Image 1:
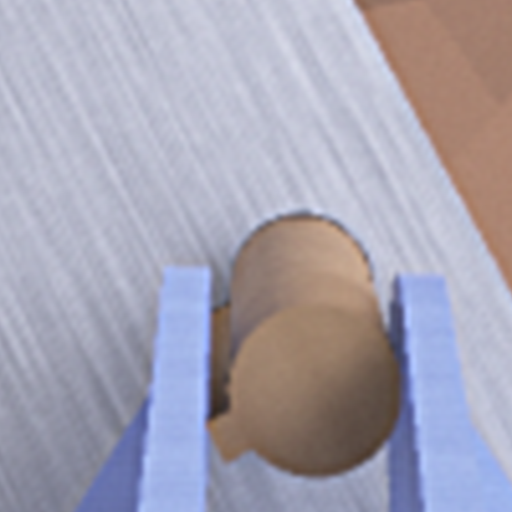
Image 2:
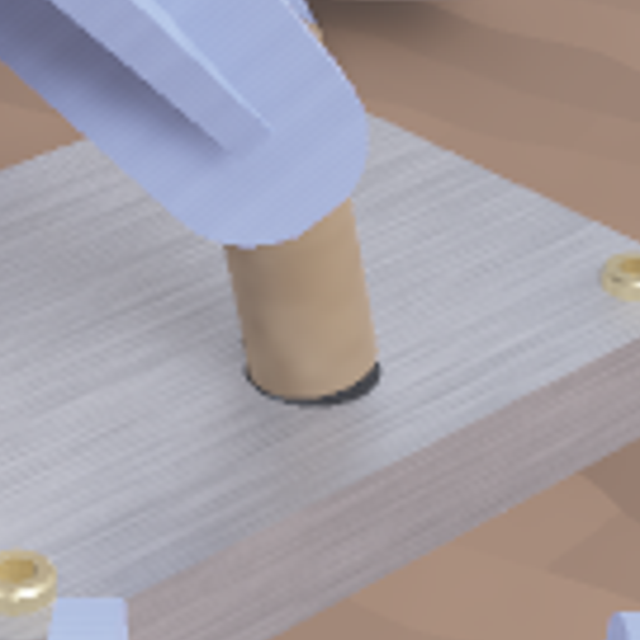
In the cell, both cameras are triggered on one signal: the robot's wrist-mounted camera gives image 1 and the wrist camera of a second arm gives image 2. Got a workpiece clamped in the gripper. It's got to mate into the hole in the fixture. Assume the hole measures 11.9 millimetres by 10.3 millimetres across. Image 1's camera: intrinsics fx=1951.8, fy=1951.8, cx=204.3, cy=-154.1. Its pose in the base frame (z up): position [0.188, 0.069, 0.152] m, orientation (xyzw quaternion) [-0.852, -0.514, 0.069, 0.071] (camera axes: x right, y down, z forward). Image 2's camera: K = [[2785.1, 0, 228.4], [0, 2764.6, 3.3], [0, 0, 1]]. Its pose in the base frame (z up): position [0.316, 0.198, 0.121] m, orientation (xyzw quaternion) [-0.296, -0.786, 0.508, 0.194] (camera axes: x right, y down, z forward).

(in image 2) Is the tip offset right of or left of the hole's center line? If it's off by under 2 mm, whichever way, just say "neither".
neither
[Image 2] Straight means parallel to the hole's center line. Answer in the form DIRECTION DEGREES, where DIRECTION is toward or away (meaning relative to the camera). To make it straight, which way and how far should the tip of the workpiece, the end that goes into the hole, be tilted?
toward 4
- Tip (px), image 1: x=301, y=286
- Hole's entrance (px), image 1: x=301, y=286
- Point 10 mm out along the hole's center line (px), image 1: x=302, y=290
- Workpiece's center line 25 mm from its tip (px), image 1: x=314, y=380
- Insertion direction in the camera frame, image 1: [0.04, 0.19, 0.98]
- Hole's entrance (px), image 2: x=312, y=370
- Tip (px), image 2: x=313, y=358
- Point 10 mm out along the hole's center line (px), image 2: x=314, y=254
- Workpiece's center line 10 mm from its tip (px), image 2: x=292, y=248
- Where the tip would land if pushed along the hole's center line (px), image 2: x=313, y=369
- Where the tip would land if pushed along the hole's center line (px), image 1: x=300, y=285
